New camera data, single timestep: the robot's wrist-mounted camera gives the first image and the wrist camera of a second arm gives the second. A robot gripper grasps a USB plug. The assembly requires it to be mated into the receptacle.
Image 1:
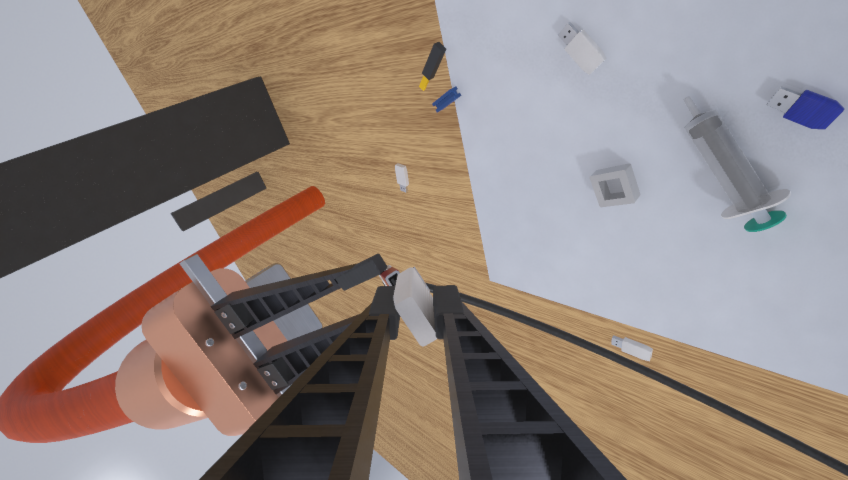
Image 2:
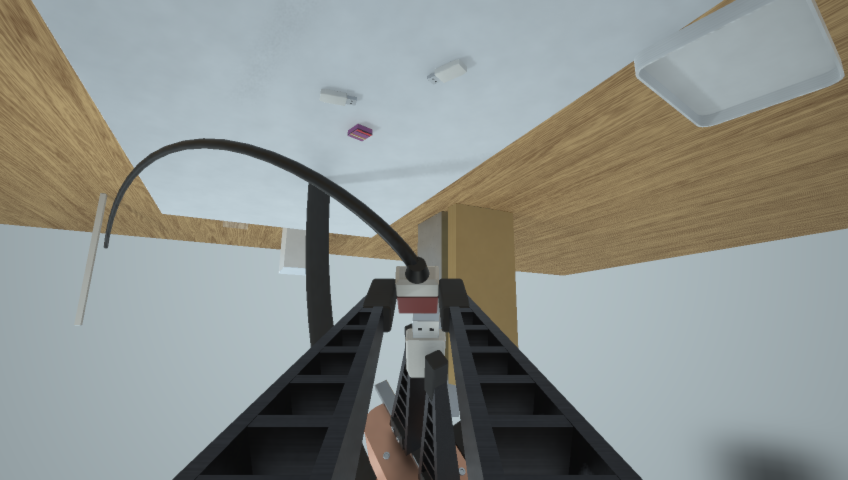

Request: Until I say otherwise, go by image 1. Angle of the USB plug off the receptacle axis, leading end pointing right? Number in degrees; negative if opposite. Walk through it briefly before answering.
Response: Leading end at [417, 281]
30 mm back along its center line: [416, 307]
If it were straight, that would be at [439, 293]
The difference has a component of 21.3 px left
At about 2.88 px/mm, that's 21.3 / 2.88 = 7.4 mm
Its tail end leans asin(7.4 / 30) = 14° that way, so its leading end points right
Answer: 14

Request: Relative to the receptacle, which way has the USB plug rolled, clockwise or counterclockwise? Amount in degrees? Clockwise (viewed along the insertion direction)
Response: 1° counterclockwise

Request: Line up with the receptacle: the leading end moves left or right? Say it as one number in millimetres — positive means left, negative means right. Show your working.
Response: Leading end at [417, 281], receptacle at [399, 286]
Gap along the axis ≈ 23.7 mm
Pushed straight in, it lands at [405, 274]
Its miss has a component of 6.2 px right
Scale that way ≈ 2.11 px/mm
Offset = 6.2 / 2.11 = 2.9 mm
Answer: 2.9

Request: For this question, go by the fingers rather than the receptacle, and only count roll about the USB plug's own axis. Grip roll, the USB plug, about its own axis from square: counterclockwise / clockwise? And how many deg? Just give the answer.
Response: 31° counterclockwise

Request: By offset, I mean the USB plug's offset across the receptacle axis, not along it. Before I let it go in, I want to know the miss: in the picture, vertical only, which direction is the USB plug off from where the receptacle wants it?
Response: Up

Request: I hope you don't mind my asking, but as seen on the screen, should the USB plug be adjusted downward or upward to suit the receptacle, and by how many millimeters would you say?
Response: Downward, 5.8 mm

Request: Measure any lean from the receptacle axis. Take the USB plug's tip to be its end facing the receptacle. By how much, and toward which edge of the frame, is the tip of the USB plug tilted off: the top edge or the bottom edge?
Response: 9° toward the top edge

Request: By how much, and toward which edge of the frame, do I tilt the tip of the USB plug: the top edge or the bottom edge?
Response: 9° toward the bottom edge

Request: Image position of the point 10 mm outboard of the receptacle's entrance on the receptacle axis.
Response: [403, 290]

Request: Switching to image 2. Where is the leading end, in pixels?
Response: [426, 317]

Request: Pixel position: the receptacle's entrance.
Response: [417, 304]

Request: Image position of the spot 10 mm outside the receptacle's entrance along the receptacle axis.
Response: [418, 315]

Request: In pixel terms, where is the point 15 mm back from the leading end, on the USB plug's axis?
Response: [425, 338]

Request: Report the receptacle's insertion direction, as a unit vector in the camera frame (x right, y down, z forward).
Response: [0.00, -0.57, -0.82]

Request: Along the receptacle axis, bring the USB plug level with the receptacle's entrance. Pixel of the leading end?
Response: [426, 292]
